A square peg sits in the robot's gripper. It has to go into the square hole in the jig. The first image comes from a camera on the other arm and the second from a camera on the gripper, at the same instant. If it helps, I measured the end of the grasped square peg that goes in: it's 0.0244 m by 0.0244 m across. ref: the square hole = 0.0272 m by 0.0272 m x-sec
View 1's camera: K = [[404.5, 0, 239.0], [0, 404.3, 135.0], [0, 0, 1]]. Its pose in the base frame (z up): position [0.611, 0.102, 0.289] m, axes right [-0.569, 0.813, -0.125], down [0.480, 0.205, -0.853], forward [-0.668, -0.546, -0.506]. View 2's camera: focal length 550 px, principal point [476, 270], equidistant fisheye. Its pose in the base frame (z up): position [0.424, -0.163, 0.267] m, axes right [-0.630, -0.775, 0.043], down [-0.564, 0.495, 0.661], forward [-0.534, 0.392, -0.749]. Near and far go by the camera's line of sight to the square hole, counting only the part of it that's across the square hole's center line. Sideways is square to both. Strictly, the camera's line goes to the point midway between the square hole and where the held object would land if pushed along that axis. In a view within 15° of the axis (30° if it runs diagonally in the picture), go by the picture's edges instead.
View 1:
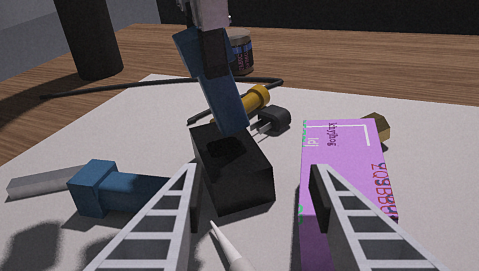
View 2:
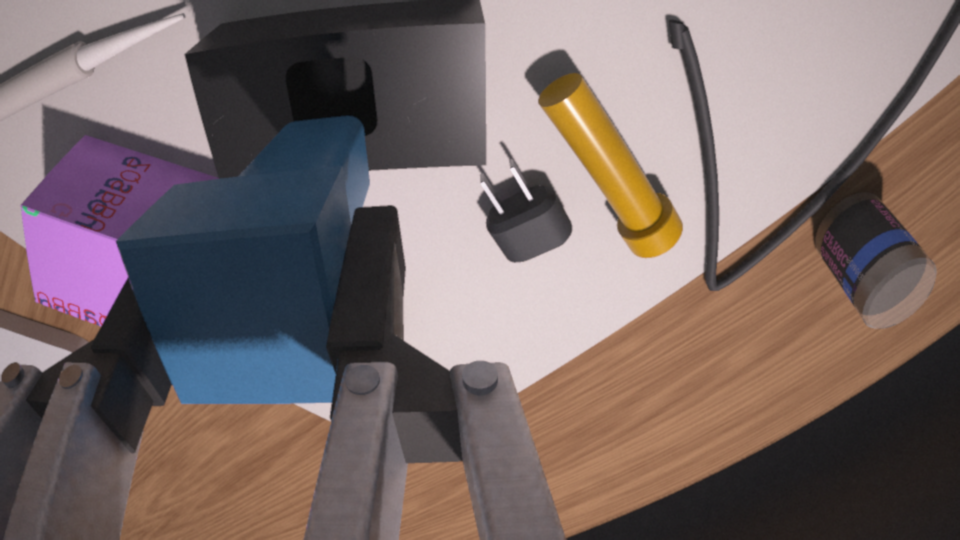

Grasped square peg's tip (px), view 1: [233, 125]
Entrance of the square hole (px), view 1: [224, 146]
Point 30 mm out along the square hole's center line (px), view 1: [218, 115]
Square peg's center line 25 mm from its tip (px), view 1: [223, 99]
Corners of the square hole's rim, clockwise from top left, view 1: [204, 143], [234, 135], [244, 150], [212, 159]
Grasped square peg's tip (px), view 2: [325, 159]
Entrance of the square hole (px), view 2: [331, 100]
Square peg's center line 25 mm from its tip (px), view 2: [307, 191]
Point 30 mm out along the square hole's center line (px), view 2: [311, 146]
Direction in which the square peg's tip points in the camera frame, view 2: [-0.06, -0.50, 0.86]
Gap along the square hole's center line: 18.0 mm
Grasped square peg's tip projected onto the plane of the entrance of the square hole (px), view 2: [336, 131]
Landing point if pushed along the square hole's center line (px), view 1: [236, 143]
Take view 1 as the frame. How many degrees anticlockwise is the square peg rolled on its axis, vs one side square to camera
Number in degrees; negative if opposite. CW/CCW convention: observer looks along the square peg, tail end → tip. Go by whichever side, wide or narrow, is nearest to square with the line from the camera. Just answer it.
6
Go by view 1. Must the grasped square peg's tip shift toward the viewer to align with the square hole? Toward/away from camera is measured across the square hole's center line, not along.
Yes
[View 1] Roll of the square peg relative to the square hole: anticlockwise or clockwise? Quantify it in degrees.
1 degree anticlockwise
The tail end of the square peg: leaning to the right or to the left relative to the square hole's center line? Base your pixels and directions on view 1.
Left
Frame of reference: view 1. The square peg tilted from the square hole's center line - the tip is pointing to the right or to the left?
Right
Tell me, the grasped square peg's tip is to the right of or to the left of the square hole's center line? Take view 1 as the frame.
Right
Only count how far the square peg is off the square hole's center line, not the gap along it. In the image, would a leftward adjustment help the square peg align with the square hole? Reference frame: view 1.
Yes
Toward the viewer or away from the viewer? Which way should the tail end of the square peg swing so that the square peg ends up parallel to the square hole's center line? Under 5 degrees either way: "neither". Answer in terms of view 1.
neither
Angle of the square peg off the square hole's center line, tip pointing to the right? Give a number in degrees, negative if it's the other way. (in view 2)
4
